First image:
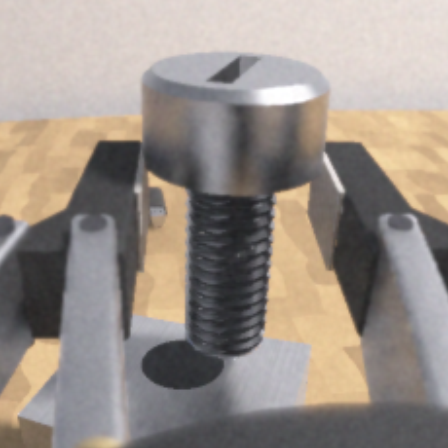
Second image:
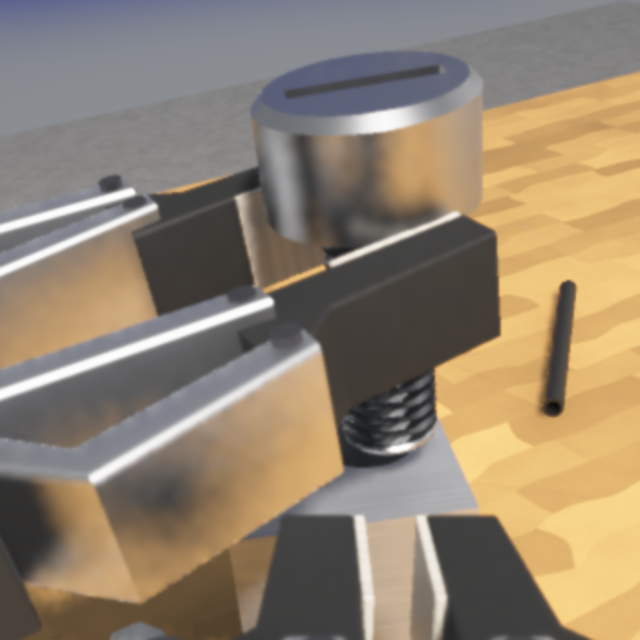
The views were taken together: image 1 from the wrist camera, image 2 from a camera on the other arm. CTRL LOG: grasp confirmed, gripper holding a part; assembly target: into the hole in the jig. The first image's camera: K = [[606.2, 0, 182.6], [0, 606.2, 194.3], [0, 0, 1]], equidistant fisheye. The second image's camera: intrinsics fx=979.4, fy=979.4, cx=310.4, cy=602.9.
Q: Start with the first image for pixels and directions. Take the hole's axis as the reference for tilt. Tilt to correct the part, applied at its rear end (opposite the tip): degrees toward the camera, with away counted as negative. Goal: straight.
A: -3°
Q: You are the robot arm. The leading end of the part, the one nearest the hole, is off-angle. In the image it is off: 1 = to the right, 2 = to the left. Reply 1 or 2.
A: 2
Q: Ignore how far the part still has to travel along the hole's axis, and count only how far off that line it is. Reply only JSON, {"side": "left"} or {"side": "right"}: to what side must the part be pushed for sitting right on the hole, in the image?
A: {"side": "left"}
